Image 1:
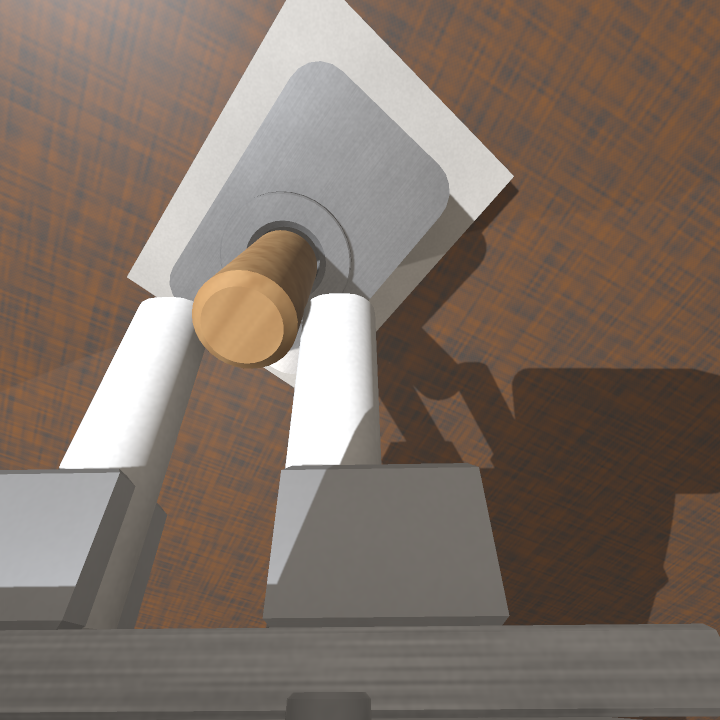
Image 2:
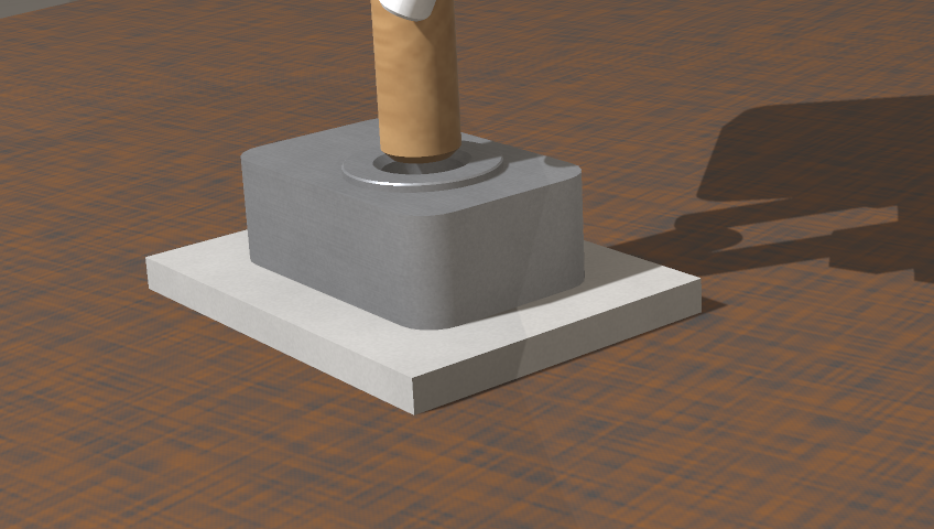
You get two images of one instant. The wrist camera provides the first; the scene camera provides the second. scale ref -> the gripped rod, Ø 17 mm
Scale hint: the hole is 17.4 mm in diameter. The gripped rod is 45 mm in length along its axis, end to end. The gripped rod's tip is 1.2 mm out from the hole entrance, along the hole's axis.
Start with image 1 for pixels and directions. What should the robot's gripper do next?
It's lined up and straight, so slide it straight in.
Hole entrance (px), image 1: (285, 262)
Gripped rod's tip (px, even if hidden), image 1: (284, 263)
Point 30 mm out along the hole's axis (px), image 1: (263, 296)
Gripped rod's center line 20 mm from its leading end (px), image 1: (270, 284)
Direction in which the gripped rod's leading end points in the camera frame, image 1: [-0.02, -0.44, 0.90]
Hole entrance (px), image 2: (422, 160)
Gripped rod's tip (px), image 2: (421, 154)
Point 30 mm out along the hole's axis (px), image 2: (414, 19)
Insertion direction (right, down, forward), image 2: [0.05, 0.94, 0.32]
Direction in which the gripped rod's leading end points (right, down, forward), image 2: [0.05, 0.94, 0.32]
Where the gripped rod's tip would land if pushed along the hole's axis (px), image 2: (421, 160)
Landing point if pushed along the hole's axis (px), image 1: (285, 262)
